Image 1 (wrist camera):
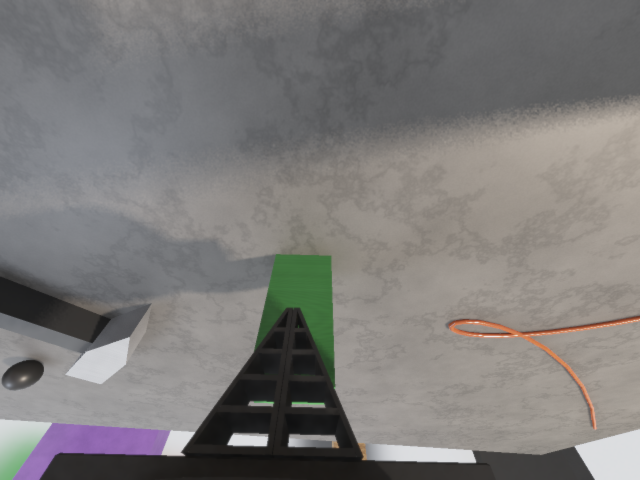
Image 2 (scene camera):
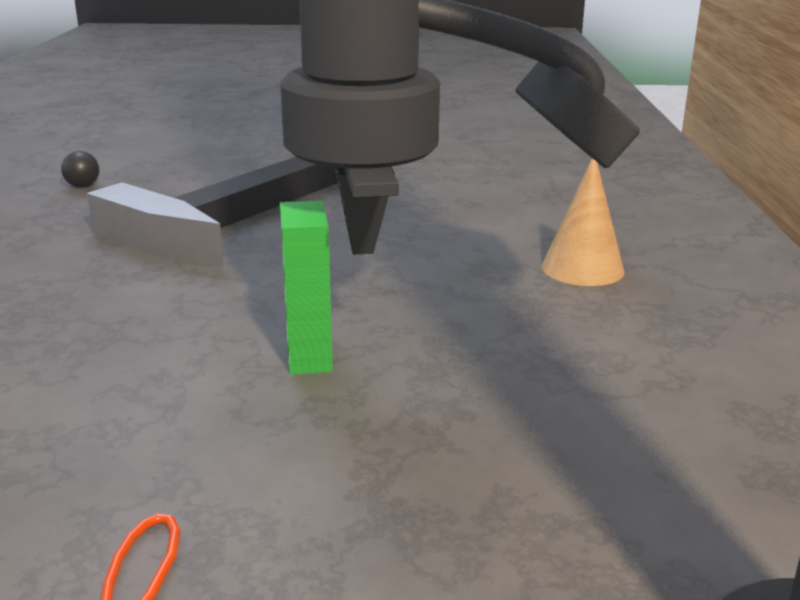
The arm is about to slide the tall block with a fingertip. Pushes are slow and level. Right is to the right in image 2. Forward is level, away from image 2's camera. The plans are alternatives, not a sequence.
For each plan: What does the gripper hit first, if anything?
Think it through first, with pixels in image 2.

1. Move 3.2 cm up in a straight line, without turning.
Path of the gripper's tip: (362, 252) to (361, 189)
Height above the table: 5.6 cm to 8.8 cm
Nothing is in the way.
Answer: Nothing

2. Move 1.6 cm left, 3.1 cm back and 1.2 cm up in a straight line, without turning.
Path of the gripper's tip: (362, 252) to (324, 252)
Height above the table: 5.6 cm to 6.8 cm
After 1.9 cm, a finger hits the tall block at (326, 221).
Answer: The tall block

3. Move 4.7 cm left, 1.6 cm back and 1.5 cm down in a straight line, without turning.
Path of the gripper's tip: (362, 252) to (264, 293)
Height above the table: 5.6 cm to 4.1 cm
After 1.0 cm, a finger hits the tall block at (322, 206).
Answer: The tall block

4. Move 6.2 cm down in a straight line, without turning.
Path of the gripper's tip: (362, 252) to (363, 361)
Height above the table: 5.6 cm to -0.6 cm
After 3.2 cm, the body of the gripper hits the tall block at (296, 207).
Answer: The tall block
